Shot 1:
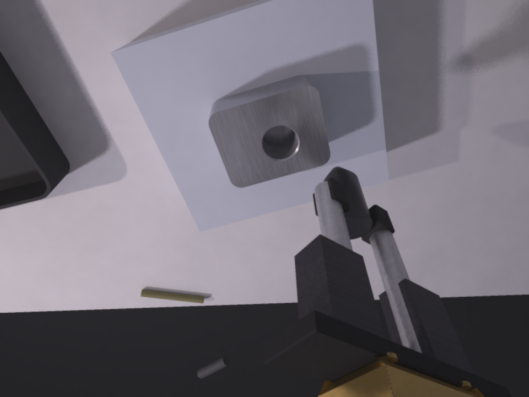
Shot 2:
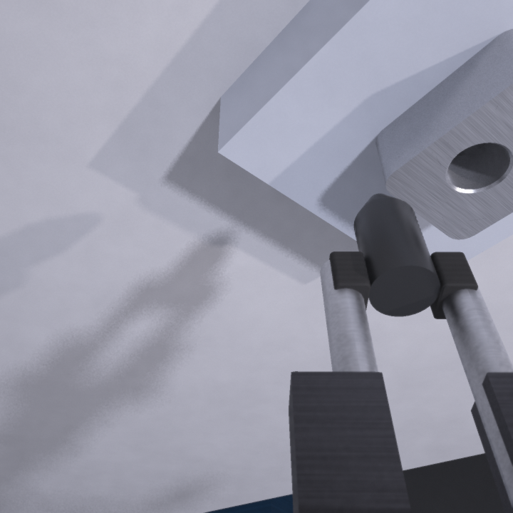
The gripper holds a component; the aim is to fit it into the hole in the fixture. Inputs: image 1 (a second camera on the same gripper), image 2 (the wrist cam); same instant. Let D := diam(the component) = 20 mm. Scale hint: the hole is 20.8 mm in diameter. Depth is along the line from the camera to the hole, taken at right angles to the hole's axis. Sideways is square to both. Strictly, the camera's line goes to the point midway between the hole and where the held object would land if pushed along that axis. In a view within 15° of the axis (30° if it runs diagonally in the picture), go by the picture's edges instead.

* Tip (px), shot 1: [337, 171]
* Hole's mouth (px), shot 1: [280, 143]
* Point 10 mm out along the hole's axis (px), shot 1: [282, 151]
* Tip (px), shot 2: [378, 202]
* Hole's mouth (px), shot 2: [479, 169]
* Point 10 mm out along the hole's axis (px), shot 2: [487, 188]
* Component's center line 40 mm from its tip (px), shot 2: [401, 281]
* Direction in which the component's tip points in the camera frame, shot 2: [0.00, -0.65, 0.76]
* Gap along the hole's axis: 9.4 mm
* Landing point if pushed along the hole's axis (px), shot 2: [374, 183]
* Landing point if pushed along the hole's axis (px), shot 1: [333, 164]
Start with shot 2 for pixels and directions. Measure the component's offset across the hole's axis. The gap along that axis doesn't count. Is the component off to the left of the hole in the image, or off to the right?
It's off to the left.
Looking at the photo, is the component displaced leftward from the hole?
Yes
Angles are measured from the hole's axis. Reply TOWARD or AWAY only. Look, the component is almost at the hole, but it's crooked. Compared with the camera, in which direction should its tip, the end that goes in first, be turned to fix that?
TOWARD
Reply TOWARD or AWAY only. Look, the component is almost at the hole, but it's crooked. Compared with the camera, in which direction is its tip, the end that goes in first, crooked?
AWAY
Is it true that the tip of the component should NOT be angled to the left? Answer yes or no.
yes
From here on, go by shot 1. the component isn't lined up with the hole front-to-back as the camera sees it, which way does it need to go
forward, toward the camera
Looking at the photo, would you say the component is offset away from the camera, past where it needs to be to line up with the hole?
Yes
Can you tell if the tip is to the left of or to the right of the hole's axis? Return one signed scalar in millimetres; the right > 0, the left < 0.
24.3
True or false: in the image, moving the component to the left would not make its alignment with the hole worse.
True
